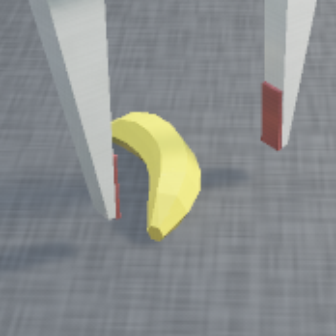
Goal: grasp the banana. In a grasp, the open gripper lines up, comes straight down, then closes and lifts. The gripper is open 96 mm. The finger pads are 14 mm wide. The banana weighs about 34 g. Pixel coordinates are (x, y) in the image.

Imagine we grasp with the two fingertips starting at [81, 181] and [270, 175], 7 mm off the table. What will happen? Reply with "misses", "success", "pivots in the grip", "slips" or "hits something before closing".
success
